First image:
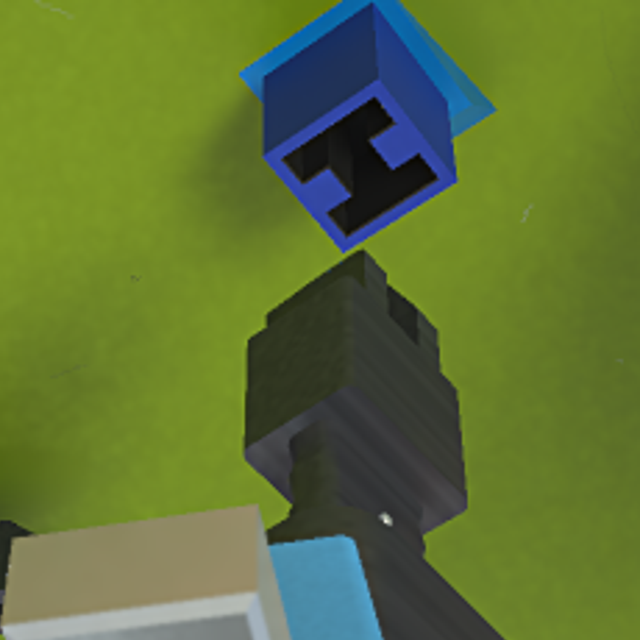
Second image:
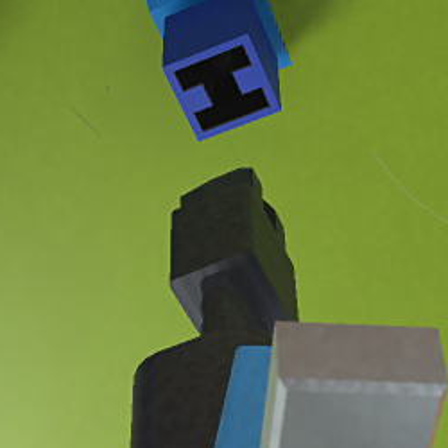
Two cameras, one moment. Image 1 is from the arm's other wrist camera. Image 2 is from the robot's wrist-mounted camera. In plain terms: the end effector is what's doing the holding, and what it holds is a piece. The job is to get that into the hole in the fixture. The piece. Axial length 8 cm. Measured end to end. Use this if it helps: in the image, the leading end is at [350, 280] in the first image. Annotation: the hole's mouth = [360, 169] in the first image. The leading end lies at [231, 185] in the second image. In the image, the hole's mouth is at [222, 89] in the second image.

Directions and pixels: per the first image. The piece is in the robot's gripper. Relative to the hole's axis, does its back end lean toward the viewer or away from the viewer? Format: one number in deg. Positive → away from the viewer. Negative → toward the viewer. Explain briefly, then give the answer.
If it were straight, the piece would be seen about 34° from end-on
It's seen about 34° from end-on
Its back end leans 34 - 34 = 0°
Answer: 0
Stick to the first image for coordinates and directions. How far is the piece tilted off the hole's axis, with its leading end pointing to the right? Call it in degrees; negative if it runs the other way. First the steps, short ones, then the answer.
Leading end at [350, 280]
30 mm back along its center line: [356, 477]
If it were straight, that would be at [360, 475]
The difference has a component of 3.4 px to the left
At about 11.46 px/mm, that's 3.4 / 11.46 = 0.3 mm
Its back end leans asin(0.3 / 30) = 1° that way, so its leading end points to the right
Answer: 1
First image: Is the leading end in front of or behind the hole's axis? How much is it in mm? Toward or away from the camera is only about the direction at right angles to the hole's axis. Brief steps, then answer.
The first image: leading end at [350, 280], hole at [360, 169]
The second image: leading end at [231, 185], hole at [222, 89]
Let g be the gap along the axis, d the offset away from the first image's camera, and s the offset to the right in the first image
s ≈ -1.6 mm
In the first image it looks 10.5 mm out along the axis: 0.51 g + 0.86 d + 0.01 s = 10.5
In the second image it looks 14.2 mm out along the axis: 0.5 g - 0.85 d - 0.15 s = 14.2
Solving: g = 24.3 mm, d = -2.2 mm
Answer: in front, 2.2 mm
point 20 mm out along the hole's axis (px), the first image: [366, 274]
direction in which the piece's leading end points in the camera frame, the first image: [0.02, -0.72, 0.70]
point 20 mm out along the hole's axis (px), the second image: [223, 156]
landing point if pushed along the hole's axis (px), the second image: [229, 102]
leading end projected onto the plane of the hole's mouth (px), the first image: [344, 151]
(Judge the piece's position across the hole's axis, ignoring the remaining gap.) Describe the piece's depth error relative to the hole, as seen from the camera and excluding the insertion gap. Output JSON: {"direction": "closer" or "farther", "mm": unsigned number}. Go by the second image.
{"direction": "farther", "mm": 2.5}
